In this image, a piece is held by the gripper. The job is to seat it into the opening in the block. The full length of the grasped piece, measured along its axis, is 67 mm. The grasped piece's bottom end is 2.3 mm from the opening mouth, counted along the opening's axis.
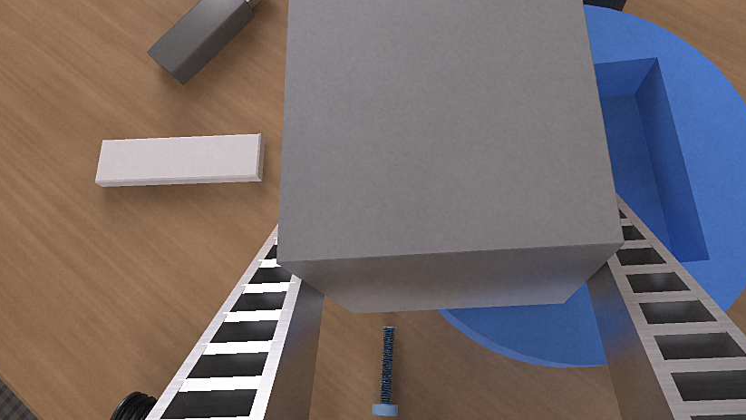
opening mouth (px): [572, 162]
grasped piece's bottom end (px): [450, 208]
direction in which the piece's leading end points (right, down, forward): [0.10, 0.36, 0.93]
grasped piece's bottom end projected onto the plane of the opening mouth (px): [450, 210]

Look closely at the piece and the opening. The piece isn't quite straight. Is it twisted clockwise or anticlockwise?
clockwise

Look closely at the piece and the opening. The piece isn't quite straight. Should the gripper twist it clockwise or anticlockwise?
anticlockwise

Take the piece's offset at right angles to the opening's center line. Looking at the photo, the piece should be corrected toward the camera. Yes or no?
No

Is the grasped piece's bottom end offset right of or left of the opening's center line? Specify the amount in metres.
left, 0.0289 m

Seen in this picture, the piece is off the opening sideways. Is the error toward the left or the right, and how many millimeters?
Toward the left, 28.9 mm

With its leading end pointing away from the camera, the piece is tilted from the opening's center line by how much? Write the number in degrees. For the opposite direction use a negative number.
0

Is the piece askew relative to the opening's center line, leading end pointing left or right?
right

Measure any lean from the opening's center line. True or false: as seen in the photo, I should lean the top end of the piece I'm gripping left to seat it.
False
